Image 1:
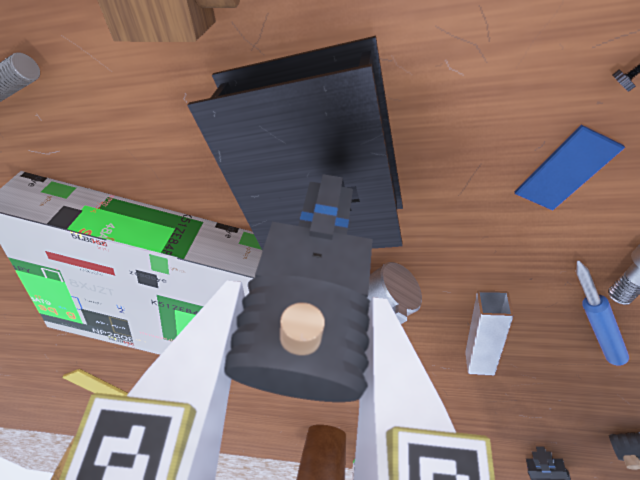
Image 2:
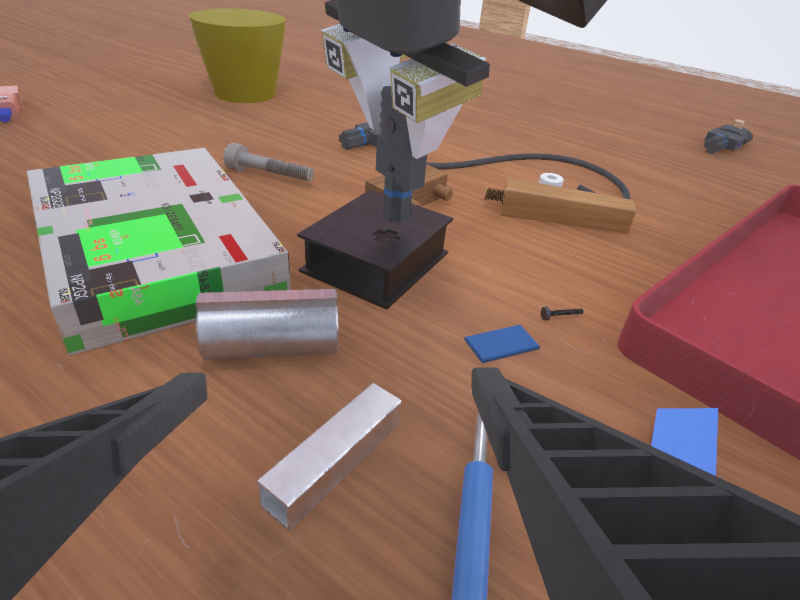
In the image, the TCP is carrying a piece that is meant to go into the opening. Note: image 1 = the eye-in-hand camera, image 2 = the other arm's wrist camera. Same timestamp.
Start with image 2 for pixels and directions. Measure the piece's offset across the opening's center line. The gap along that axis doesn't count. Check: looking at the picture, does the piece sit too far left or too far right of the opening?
Too far right

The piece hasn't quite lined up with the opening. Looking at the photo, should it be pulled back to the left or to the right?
It should be pulled back to the left.

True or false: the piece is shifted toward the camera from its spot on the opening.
False

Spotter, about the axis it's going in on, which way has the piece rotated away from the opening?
Clockwise

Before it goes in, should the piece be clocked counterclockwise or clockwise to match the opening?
counterclockwise

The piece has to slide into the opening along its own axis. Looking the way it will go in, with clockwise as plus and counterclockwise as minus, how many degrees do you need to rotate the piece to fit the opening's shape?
-21°
